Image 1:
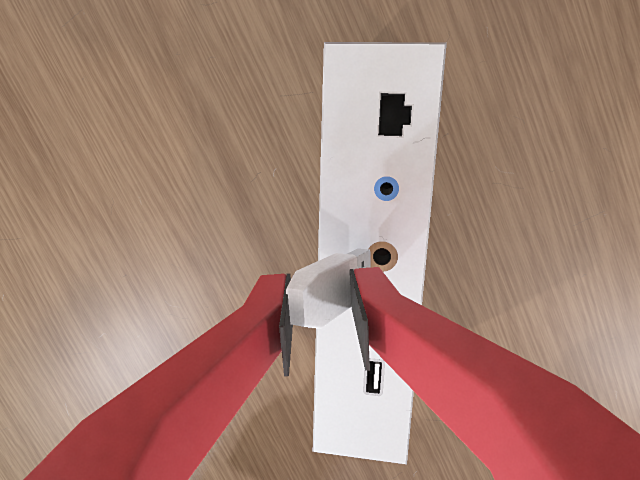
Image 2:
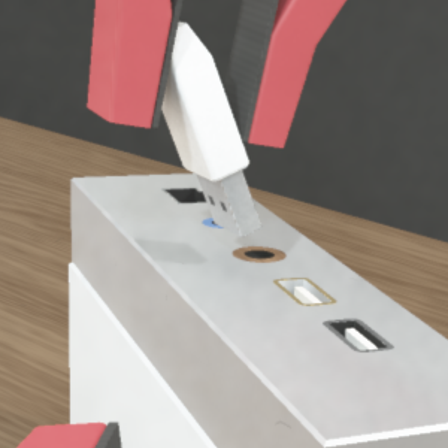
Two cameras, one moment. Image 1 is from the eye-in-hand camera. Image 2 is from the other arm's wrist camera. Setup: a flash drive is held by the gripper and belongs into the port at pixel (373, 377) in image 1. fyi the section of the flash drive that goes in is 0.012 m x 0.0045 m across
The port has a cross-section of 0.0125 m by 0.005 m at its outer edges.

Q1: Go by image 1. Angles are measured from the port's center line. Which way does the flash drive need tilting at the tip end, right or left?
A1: Left
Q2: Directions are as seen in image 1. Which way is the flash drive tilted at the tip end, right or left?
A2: Right
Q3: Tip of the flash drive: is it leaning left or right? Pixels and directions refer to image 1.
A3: Right.
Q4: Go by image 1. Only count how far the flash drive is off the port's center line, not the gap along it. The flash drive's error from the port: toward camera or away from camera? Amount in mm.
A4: Toward camera, 42 mm.
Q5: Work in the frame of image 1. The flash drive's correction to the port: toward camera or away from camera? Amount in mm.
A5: Away from camera, 42 mm.
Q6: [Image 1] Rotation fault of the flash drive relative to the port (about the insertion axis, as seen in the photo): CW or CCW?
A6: CCW
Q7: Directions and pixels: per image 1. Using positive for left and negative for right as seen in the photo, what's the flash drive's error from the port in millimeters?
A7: +7 mm
